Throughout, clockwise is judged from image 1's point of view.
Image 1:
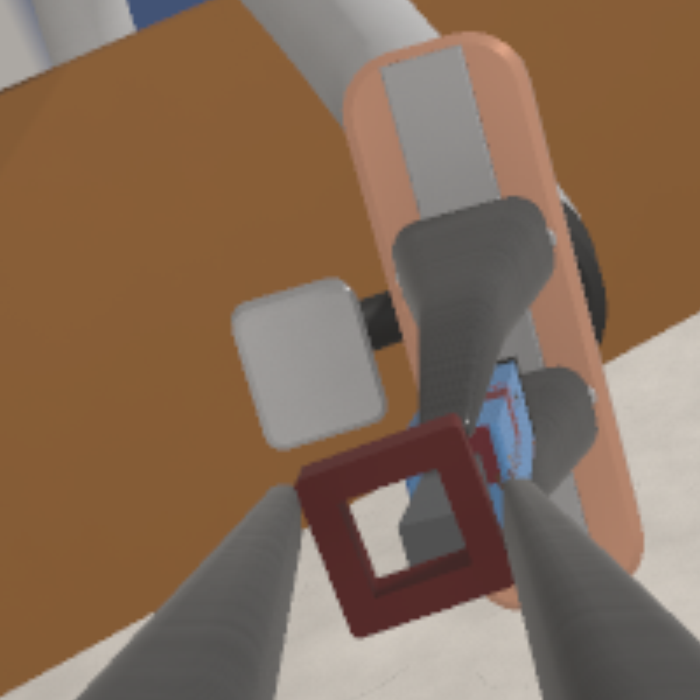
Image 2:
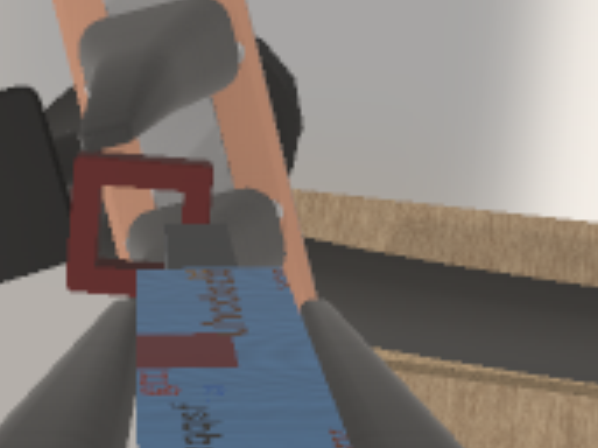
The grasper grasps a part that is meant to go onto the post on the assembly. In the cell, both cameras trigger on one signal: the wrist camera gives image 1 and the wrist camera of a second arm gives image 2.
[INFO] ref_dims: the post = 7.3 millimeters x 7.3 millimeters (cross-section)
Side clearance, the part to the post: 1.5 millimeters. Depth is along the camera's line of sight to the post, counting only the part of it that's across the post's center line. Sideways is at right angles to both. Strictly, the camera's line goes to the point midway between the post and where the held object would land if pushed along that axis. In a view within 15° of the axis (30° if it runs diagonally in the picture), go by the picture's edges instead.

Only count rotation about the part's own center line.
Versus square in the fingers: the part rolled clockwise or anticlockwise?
Anticlockwise
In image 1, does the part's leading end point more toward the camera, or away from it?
Away
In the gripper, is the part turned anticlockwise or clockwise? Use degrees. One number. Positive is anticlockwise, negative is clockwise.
+19
